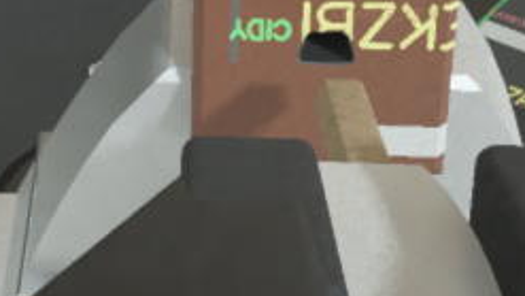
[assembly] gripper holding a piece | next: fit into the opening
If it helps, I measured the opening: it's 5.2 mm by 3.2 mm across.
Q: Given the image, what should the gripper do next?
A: It's lined up and straight, so slide it straight in.

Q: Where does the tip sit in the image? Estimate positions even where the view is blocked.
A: (341, 92)

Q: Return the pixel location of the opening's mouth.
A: (326, 48)

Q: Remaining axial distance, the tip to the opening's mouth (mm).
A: 9.7 mm

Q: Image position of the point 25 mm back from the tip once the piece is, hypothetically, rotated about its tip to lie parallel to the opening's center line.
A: (398, 271)

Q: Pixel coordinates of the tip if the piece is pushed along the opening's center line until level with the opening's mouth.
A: (326, 48)
